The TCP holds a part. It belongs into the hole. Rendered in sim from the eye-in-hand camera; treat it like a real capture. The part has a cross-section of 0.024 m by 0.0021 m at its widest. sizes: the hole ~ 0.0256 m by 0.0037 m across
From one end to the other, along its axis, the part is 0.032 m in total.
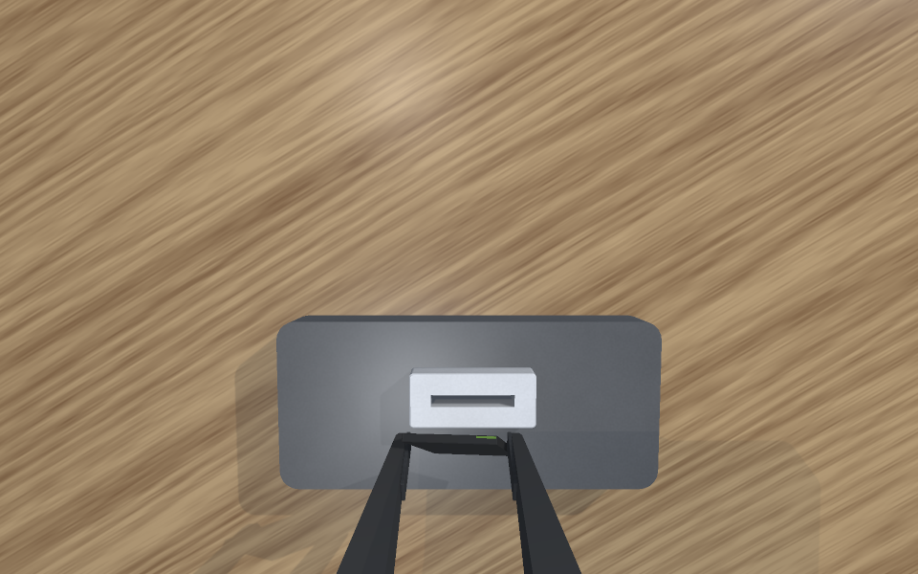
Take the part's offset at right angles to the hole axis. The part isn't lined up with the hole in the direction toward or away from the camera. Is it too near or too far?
Too far
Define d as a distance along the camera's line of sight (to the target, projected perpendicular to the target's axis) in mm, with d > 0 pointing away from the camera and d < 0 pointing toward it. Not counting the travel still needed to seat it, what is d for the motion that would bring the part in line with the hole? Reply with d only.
-13.7
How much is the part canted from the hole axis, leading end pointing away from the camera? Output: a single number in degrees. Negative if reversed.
27
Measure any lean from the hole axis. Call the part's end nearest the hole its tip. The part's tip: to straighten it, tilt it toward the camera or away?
Toward, by 27°.
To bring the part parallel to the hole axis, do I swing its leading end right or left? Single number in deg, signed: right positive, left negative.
-11
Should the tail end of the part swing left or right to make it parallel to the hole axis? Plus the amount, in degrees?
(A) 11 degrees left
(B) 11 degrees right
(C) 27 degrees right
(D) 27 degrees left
B
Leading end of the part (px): (474,451)
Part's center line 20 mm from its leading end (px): (459,444)
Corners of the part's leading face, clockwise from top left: (435,446), (514,448), (514,456), (434,453)
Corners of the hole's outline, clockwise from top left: (430,395), (514,395), (514,407), (430,407)
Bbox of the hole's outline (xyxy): [430, 395, 514, 407]
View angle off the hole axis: 16 degrees
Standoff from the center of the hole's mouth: 5.1 mm
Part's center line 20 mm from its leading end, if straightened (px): (476,480)
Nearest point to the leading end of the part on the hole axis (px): (473,406)
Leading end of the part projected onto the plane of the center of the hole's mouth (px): (473,445)
